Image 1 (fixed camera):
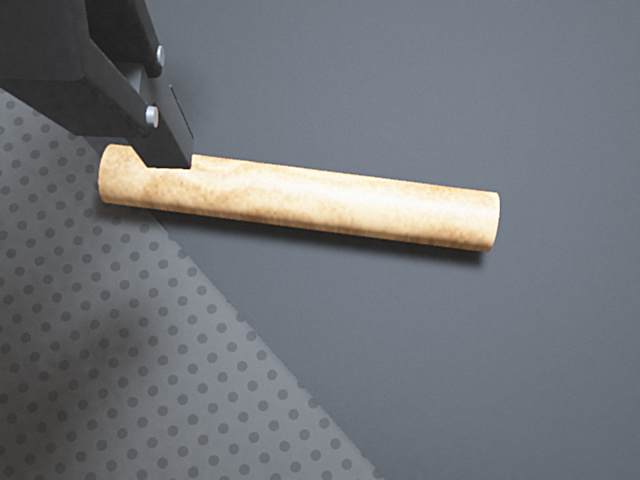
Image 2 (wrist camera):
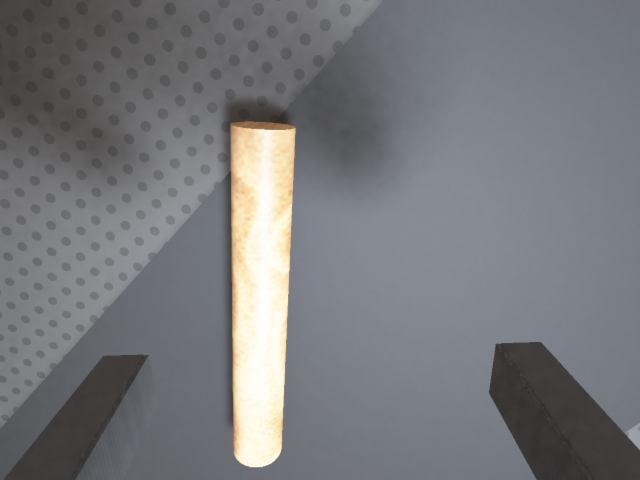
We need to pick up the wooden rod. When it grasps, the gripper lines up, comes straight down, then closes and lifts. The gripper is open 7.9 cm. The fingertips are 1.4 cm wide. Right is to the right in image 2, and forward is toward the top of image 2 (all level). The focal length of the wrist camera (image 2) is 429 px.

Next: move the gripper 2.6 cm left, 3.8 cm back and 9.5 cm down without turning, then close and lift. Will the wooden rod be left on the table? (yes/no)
no

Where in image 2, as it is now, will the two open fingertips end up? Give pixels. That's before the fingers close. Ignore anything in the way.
(179, 312) and (347, 306)
